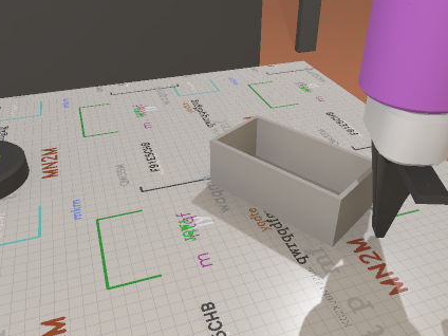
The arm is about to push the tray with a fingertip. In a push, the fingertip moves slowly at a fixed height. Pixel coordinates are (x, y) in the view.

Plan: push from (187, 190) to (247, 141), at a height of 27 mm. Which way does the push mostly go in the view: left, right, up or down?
right

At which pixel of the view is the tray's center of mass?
(289, 178)

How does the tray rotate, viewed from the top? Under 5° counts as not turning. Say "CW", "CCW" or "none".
CW
